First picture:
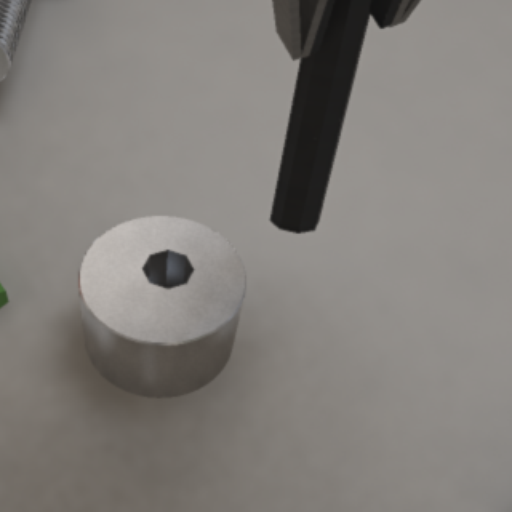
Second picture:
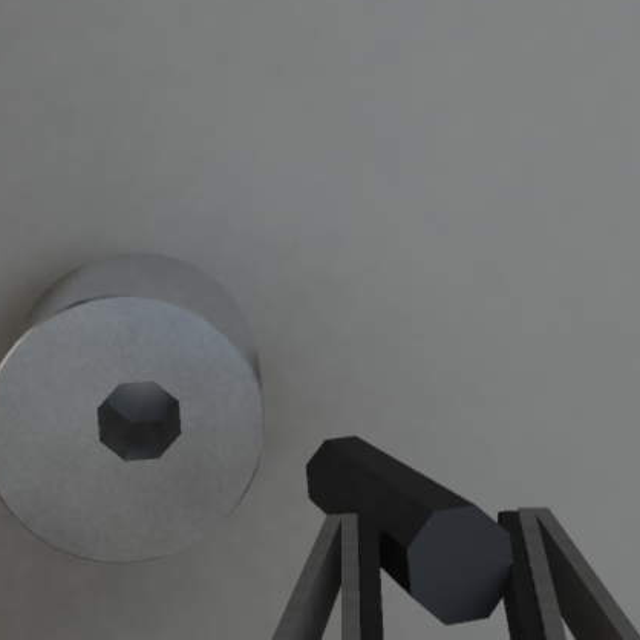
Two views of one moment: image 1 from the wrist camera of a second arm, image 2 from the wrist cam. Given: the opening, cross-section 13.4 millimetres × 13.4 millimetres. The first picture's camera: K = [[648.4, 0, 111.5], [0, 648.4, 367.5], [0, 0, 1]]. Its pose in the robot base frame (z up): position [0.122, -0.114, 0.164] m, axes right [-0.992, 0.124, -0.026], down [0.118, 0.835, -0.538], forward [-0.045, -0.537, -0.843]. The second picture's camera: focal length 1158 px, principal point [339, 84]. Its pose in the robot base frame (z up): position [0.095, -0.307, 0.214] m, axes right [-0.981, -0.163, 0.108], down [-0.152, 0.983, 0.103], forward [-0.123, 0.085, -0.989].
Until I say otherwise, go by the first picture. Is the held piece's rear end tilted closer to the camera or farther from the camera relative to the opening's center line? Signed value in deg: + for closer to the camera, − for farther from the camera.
-16
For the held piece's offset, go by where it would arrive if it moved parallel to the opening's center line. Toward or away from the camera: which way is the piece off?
Away from the camera
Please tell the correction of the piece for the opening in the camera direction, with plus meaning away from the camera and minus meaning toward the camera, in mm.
-11.6 mm
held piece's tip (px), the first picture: [294, 221]
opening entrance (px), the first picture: [168, 268]
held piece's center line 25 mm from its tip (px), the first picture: [315, 126]
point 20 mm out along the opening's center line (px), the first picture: [171, 215]
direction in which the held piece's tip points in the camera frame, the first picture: [-0.01, 0.75, 0.66]
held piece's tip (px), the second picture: [344, 476]
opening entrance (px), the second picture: [139, 421]
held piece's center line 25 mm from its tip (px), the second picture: [384, 507]
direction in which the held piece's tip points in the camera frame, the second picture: [-0.22, 0.16, 0.96]
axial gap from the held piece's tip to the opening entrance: 13.0 mm
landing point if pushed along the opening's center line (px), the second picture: [335, 442]
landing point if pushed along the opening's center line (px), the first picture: [284, 255]
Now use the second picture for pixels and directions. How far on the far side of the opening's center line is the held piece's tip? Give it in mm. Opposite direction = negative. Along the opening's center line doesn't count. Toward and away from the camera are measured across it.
6.5
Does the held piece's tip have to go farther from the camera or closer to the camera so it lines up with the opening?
closer
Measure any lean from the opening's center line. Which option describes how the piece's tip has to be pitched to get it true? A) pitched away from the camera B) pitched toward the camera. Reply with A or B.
B
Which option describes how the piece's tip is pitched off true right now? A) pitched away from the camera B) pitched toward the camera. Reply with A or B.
A
